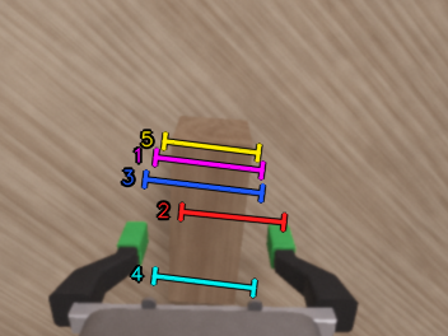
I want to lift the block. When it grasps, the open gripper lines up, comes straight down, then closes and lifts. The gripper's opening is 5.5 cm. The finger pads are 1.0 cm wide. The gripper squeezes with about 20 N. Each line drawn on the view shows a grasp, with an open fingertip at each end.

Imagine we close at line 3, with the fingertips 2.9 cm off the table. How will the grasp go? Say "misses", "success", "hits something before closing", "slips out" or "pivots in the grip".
success
